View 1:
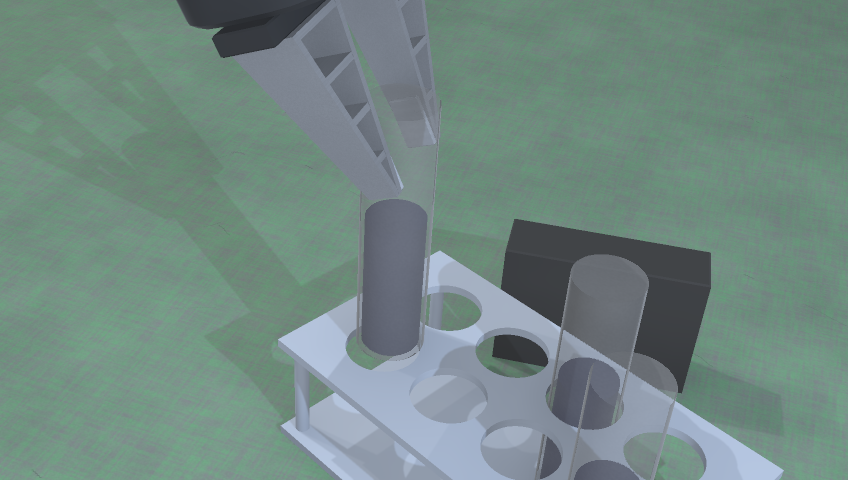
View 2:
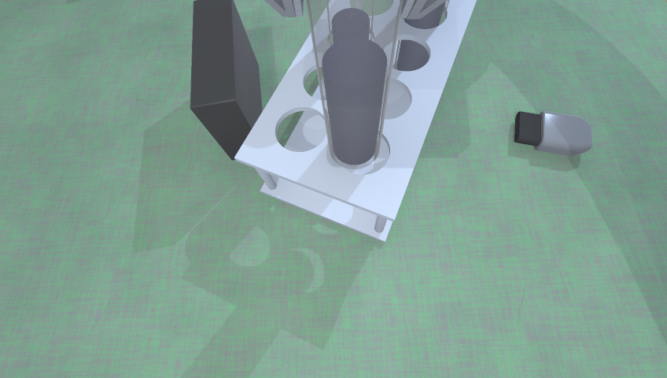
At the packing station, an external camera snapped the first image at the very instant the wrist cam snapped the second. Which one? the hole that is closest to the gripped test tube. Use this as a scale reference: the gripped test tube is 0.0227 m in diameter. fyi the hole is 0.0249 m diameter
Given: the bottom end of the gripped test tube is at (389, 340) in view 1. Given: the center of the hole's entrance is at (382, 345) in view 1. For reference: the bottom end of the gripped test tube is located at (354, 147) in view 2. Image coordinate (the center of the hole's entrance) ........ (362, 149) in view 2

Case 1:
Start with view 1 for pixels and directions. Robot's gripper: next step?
Shift the gripped test tube 0.23 cm to the left and 0.28 cm toward the viewer. Then guide it straight in.
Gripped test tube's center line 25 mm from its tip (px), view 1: (392, 281)
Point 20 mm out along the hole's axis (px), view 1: (385, 299)
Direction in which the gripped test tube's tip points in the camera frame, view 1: [-0.06, 0.81, 0.58]
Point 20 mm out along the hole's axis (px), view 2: (363, 124)
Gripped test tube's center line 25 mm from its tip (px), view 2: (354, 114)
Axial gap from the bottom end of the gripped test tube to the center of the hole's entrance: 0.02 cm
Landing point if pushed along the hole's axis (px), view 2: (354, 147)
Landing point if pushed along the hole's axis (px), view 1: (389, 340)
